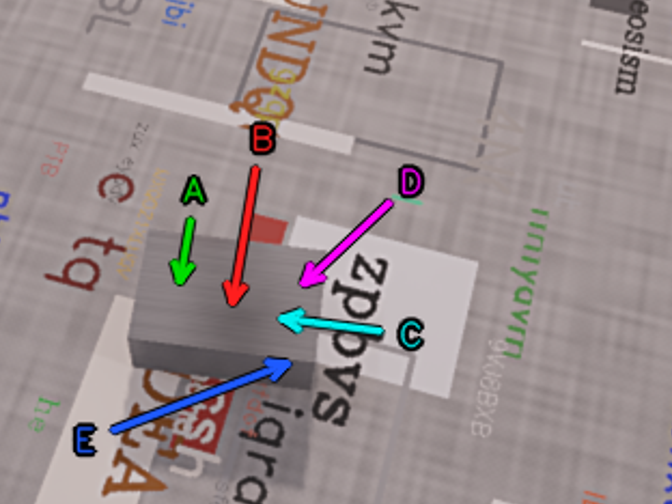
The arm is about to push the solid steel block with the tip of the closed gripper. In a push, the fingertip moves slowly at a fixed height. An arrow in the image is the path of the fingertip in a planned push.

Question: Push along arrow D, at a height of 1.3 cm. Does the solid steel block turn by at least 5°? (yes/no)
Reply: yes
